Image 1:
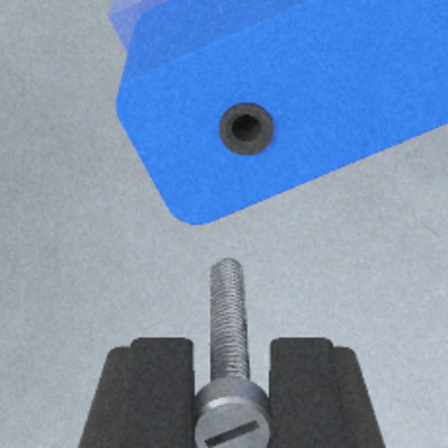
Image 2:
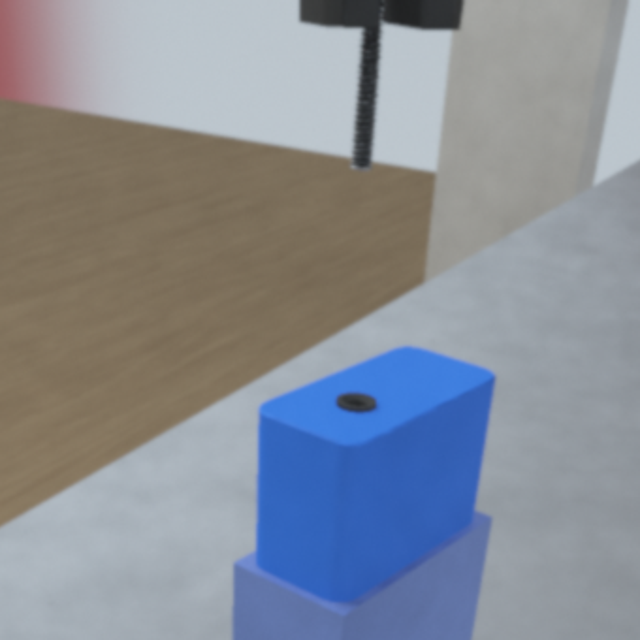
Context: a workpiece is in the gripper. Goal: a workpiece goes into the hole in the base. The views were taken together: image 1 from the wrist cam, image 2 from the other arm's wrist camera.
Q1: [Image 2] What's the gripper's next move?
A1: Move the workpiece 2.9 mm to the right and 1.8 mm away from the viewer. Then guide it straight in.
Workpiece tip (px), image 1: [226, 271]
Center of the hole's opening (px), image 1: [246, 130]
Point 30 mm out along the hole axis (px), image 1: [248, 201]
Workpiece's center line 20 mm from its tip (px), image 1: [229, 346]
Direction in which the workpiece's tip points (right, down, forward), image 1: [-0.02, -0.39, 0.92]
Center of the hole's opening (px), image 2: [356, 400]
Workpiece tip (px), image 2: [360, 168]
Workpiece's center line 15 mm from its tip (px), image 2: [367, 89]
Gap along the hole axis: 53.0 mm
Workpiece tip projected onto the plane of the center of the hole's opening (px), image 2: [344, 402]
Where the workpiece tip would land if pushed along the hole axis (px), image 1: [227, 131]
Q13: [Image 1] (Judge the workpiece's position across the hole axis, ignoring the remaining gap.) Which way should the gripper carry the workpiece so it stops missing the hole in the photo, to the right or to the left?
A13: It should carry it to the right.
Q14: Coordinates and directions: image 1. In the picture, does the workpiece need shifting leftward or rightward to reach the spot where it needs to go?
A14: It needs shifting rightward.
